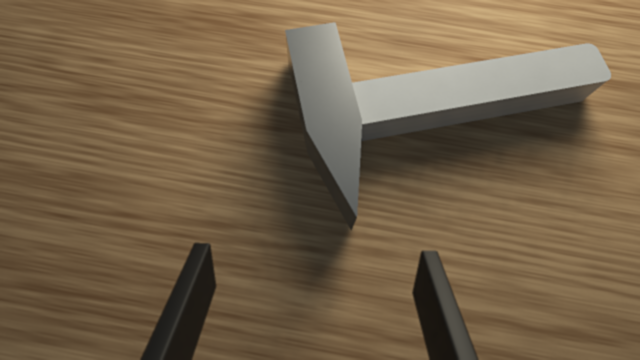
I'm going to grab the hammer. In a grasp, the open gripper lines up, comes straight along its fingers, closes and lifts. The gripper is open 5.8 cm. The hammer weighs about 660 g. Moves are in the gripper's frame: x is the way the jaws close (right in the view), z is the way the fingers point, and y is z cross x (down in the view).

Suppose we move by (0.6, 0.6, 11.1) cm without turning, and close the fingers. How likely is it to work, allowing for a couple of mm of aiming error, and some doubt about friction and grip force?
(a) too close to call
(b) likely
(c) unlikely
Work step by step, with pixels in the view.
Open fingertips: (278, 132) and (384, 135)
Their height above the table: 1.7 cm
Way in: clear.
The fingers overlap it by 2.8 cm from their tips.
Width at the pads: 3.0 cm
Once gripped, the pads press on it about 5° from head-on.
Weight: about 660 g
Center of mass: (338, 107)
The pads can hold that.
Answer: b
